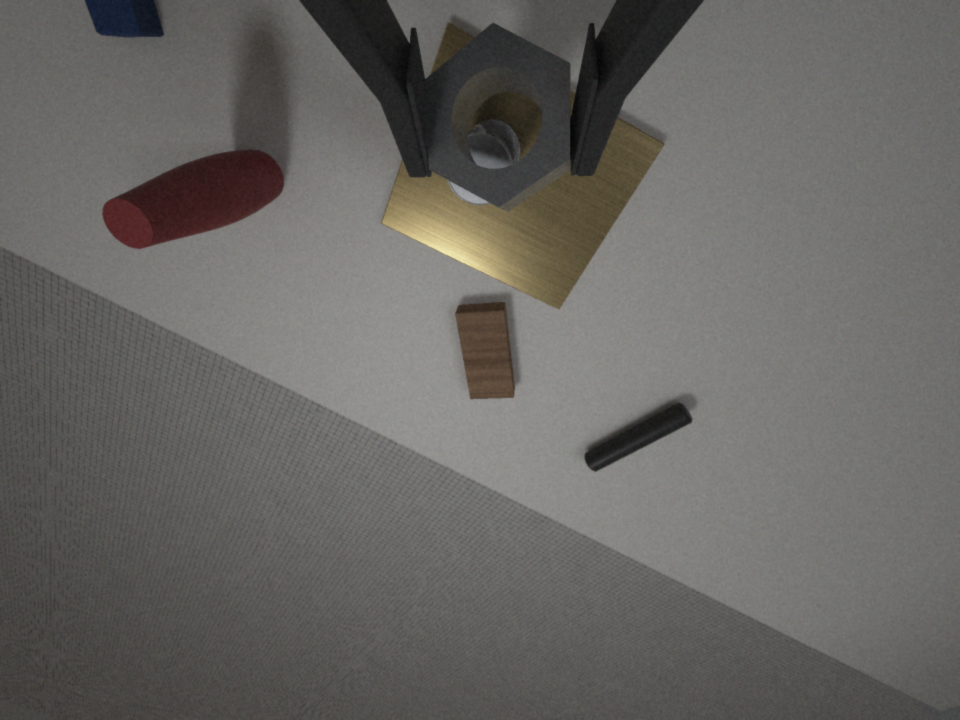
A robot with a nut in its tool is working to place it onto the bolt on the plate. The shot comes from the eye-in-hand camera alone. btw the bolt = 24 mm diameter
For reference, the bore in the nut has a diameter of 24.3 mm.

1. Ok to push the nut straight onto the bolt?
Not yet. Swing the nut's rear end 5° right and 17° down in the image, pivoting on its leading end. Move the nut 9.5 mm left and 11.6 mm down in the image. Then guide it straight on.
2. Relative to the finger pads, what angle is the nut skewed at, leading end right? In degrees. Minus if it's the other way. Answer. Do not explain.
9
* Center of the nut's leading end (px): (506, 136)
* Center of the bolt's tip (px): (479, 170)
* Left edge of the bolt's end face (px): (447, 169)
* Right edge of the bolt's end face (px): (511, 171)
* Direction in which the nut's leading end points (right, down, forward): [0.19, -0.25, 0.95]
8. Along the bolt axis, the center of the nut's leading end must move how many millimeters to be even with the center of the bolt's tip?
Can't tell exactly when looking along the axis: probably 0 to 14 mm. A look from the side would help.
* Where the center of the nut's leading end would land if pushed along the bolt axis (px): (508, 133)
